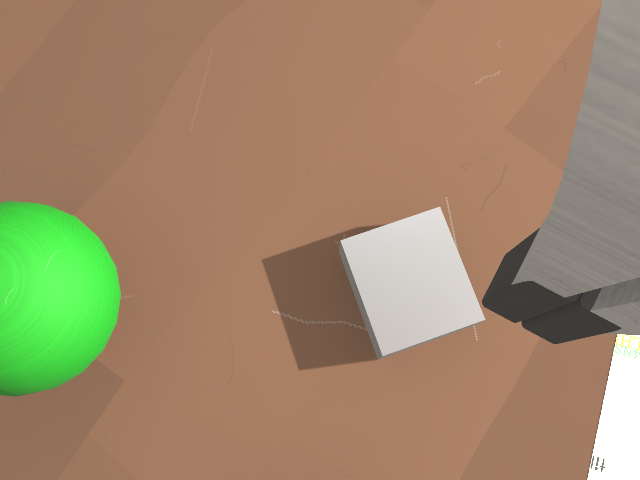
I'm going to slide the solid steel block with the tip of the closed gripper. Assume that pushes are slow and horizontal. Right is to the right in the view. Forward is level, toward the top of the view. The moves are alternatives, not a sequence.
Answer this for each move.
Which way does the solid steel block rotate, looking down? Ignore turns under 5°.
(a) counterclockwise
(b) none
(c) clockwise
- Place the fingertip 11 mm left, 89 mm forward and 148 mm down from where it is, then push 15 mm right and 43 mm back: c
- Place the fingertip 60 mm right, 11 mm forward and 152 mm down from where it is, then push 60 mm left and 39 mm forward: a
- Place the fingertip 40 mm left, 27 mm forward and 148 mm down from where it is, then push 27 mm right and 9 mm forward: c
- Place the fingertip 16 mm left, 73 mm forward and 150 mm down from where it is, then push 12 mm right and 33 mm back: b
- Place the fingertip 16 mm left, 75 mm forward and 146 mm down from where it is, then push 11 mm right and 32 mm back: b
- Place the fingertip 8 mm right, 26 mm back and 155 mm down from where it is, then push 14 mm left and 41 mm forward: c
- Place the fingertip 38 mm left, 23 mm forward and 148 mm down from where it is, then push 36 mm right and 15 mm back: a
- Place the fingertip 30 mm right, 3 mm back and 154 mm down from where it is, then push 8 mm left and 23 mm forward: a
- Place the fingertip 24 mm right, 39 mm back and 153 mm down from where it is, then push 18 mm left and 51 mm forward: b
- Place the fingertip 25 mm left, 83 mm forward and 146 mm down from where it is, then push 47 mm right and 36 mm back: c
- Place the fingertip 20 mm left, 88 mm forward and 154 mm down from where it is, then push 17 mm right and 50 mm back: b
